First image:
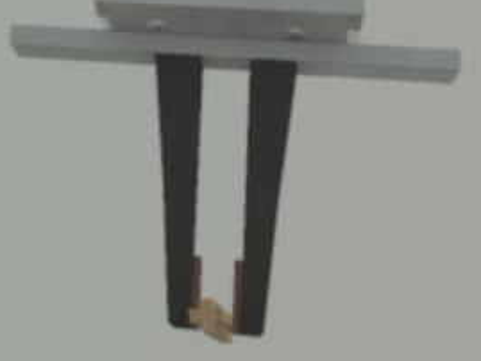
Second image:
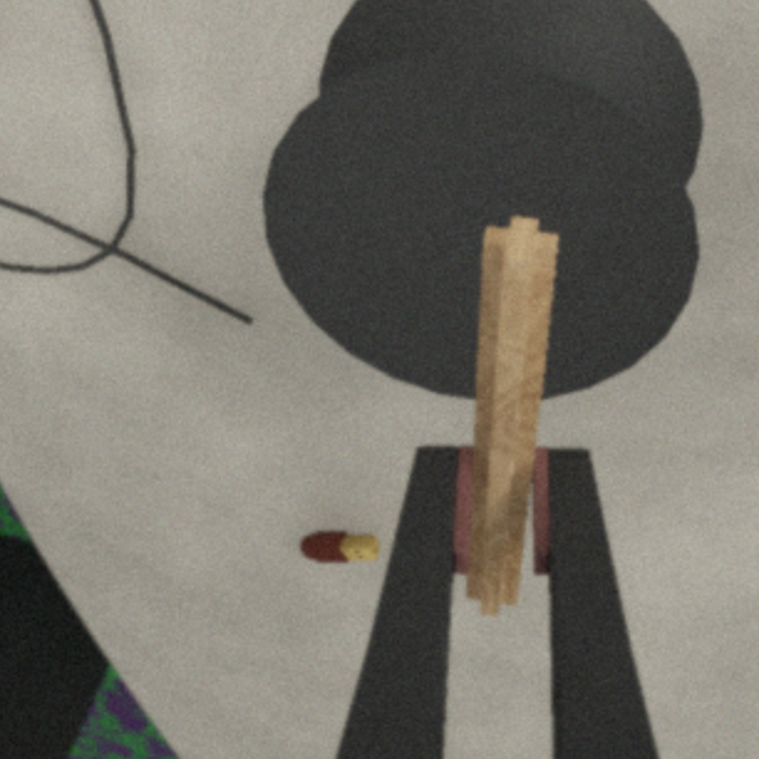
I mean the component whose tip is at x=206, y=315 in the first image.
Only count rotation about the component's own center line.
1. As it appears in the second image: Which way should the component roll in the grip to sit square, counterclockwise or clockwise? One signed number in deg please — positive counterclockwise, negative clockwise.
6.9
